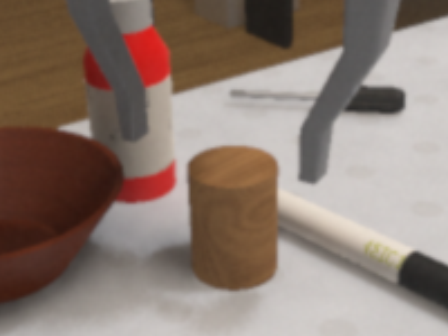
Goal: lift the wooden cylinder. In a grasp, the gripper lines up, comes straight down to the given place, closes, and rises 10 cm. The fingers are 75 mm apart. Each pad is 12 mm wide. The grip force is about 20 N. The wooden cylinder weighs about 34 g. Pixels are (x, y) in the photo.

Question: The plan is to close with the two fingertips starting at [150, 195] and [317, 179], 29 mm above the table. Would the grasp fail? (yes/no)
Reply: yes
